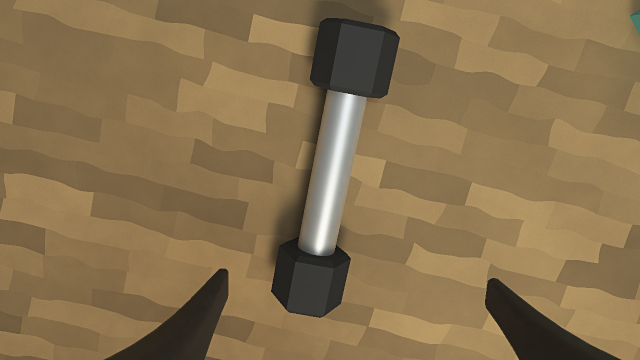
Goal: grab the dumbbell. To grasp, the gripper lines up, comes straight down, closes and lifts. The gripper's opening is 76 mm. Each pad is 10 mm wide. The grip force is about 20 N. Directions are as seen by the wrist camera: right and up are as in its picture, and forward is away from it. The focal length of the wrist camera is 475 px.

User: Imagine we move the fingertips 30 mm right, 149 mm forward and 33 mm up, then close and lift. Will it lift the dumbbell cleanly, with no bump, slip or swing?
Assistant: No

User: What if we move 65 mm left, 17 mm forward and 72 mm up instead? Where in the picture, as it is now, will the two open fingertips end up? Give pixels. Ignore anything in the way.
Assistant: (43, 53) and (273, 62)

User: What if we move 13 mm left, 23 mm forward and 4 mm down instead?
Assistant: (204, 279) and (426, 287)
